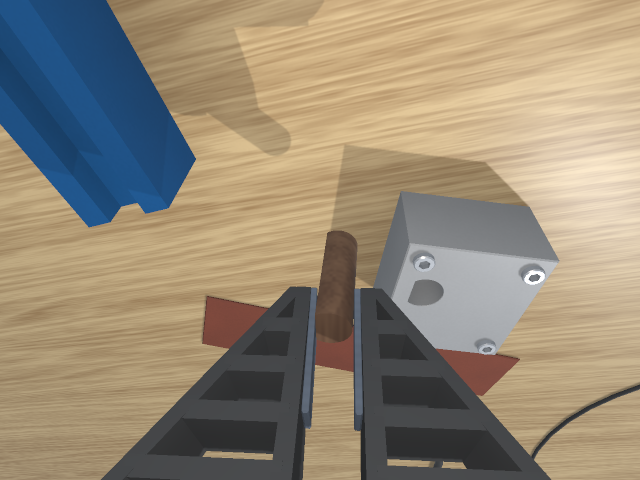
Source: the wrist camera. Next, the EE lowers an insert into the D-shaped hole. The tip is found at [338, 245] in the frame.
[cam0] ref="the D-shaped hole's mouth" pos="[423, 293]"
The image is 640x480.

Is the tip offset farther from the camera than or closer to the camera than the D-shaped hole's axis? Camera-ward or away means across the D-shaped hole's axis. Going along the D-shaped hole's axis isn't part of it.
Closer

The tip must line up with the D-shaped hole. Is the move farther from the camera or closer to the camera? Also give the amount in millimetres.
23.8 mm farther

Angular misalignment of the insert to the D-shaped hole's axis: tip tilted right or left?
Right

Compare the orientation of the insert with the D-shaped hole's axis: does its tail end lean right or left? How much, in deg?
3° left

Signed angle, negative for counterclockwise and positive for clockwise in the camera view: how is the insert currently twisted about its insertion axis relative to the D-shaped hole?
-8°

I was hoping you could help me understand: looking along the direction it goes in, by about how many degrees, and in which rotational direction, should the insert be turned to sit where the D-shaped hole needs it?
8° clockwise

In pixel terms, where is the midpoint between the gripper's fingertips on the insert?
[335, 298]

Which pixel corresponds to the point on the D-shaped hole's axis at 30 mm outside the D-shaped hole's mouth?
[439, 382]

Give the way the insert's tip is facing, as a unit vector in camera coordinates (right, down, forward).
[0.11, -0.64, 0.76]

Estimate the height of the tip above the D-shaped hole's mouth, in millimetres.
1.3

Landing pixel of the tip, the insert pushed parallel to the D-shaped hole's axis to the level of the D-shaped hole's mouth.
[338, 242]

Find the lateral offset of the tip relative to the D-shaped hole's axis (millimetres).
33.3
